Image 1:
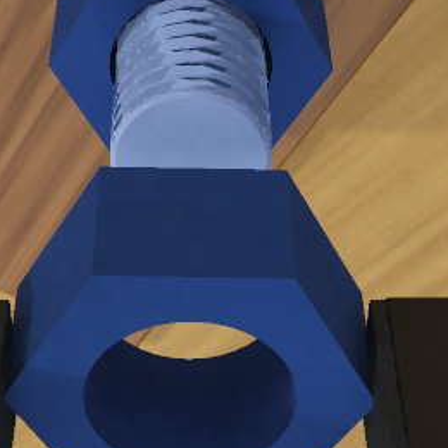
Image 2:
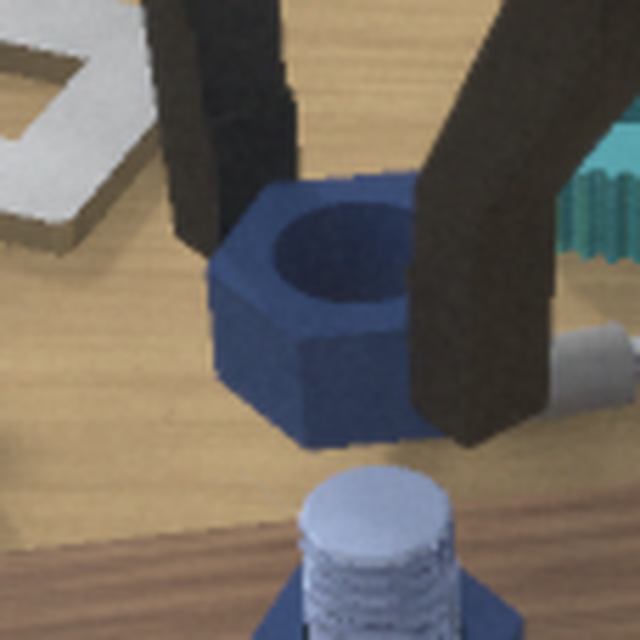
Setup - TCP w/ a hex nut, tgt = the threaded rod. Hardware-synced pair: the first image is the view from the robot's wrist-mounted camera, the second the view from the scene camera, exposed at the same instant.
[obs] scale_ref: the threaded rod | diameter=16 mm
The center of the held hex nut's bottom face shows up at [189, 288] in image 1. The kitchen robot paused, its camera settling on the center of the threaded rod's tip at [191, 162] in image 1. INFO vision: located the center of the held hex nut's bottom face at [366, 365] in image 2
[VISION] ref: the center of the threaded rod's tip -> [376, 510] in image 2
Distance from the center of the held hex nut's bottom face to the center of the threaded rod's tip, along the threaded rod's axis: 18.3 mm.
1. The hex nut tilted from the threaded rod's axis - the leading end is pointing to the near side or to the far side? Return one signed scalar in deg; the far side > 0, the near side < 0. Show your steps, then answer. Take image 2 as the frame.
Leading end at [366, 365]
10 mm back along its center line: [361, 282]
If it were straight, that would be at [361, 282]
The difference has a component of 0.0 px to the near side
At about 6.13 px/mm, that's 0.0 / 6.13 = 0.0 mm
Its back end leans asin(0.0 / 10) = 0° that way
=> 0
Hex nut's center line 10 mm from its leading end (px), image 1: [189, 369]
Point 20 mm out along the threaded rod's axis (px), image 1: [191, 301]
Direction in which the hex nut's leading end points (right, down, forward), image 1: [0.00, -0.70, 0.71]
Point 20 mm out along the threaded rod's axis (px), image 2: [366, 352]
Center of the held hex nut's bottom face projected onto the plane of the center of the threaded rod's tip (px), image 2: [375, 510]
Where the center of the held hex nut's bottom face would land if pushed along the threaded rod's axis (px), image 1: [189, 162]
